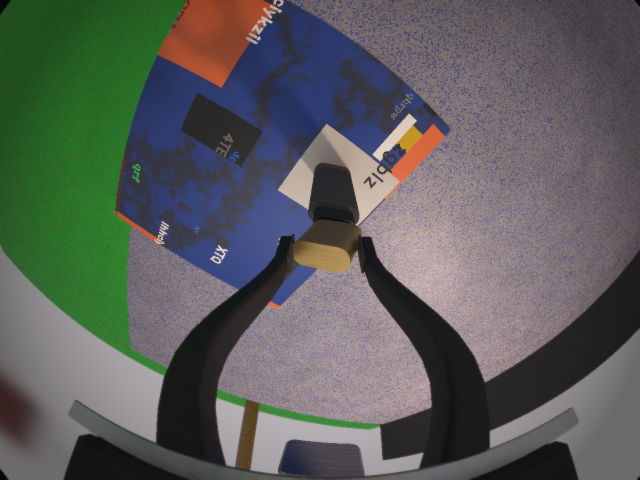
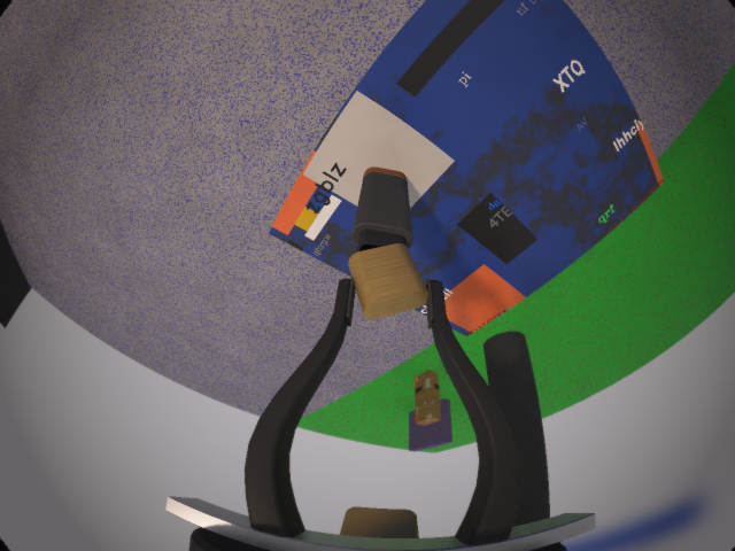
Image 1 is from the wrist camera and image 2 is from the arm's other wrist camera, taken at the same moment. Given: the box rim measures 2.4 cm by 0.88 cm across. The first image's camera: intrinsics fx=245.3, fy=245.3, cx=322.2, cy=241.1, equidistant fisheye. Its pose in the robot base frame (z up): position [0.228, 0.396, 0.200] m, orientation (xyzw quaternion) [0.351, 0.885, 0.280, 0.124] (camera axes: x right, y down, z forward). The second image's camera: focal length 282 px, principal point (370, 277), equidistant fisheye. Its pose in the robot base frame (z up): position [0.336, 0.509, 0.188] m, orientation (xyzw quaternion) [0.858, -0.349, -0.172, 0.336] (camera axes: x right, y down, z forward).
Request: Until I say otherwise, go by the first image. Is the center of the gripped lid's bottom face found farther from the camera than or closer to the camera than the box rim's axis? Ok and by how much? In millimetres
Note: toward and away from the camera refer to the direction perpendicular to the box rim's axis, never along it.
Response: 1.6 mm farther
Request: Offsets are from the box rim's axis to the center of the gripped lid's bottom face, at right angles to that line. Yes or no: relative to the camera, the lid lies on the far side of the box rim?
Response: Yes
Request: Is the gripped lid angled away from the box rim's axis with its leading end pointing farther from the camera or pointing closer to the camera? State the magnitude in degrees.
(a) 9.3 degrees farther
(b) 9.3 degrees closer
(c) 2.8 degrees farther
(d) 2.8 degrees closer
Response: a
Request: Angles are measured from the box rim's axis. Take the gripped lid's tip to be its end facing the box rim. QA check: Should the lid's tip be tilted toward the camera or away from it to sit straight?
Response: The tip should be tilted 9.3° toward the camera.
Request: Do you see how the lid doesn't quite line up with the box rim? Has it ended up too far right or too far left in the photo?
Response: It's ended up too far right.
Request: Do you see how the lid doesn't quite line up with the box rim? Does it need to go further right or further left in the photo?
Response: It needs to go further left.
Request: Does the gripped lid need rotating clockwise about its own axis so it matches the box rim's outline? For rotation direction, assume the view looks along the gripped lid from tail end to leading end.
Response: Yes
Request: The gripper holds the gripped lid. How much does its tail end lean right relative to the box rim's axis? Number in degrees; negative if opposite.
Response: -17.8
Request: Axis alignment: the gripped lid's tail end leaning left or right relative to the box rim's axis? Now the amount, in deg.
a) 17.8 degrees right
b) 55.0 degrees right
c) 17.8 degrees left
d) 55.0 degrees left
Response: c
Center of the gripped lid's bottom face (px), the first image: (337, 232)
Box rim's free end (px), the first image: (334, 225)
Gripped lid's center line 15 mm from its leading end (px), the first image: (328, 244)
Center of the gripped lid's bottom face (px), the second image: (378, 256)
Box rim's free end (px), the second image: (381, 253)
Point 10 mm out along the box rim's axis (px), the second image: (381, 267)
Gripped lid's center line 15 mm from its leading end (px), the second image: (388, 282)
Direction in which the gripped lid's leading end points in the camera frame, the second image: [-0.26, -0.76, 0.60]
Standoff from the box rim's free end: 4.6 mm
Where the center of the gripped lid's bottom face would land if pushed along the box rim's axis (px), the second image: (378, 250)
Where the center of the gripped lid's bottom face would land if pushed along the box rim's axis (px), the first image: (336, 227)
